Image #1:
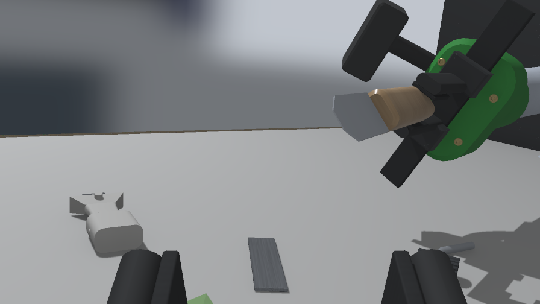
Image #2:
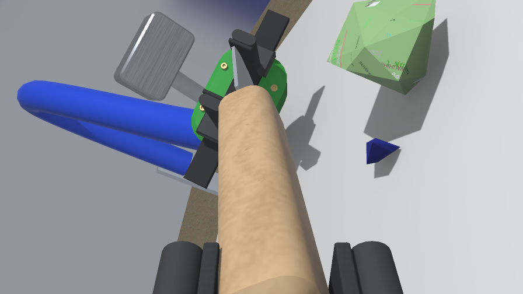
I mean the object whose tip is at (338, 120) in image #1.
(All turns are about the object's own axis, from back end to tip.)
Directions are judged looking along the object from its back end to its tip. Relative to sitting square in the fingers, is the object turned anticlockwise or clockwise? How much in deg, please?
anticlockwise, 23 degrees

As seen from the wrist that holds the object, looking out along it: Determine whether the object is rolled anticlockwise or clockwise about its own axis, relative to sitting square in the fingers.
anticlockwise

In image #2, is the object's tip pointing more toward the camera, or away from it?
away
